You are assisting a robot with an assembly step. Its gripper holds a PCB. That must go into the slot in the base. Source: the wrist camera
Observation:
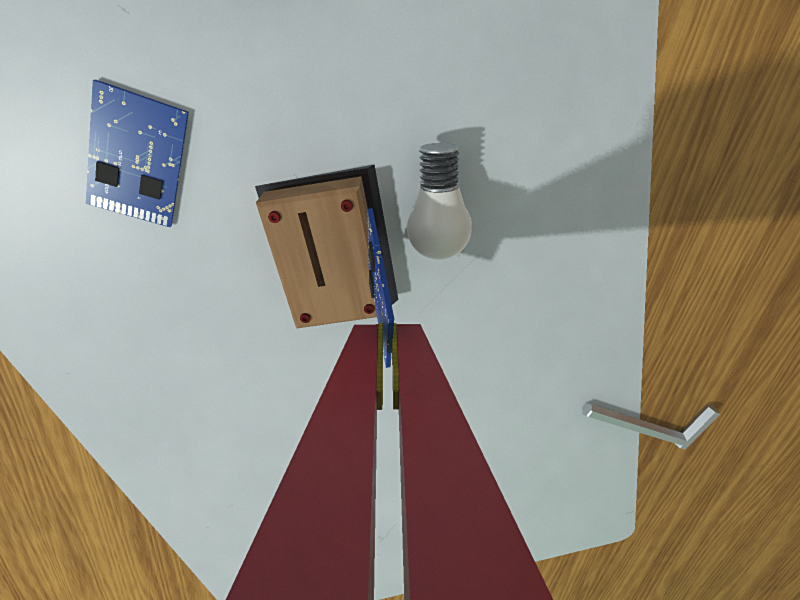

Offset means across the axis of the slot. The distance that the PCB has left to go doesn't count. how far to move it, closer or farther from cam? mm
farther, 12.8 mm
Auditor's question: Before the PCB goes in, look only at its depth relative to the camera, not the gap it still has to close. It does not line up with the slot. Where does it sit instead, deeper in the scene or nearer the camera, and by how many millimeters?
Nearer the camera, 12.8 mm
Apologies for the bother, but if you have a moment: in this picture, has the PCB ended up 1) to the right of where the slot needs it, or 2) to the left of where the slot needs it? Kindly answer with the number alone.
1
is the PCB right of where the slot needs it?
yes
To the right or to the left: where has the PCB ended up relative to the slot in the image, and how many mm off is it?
To the right, 18.8 mm
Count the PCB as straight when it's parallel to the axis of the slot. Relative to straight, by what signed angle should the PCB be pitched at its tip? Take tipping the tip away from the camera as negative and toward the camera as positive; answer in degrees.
-22°
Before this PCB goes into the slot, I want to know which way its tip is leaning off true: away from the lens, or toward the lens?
Toward the lens
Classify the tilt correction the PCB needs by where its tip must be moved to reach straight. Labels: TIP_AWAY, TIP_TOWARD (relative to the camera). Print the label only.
TIP_AWAY
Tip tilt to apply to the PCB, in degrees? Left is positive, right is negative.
-14°
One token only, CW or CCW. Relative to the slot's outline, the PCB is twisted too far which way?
CW
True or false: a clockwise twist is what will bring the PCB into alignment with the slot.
False
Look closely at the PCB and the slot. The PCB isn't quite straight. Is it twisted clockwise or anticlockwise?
clockwise
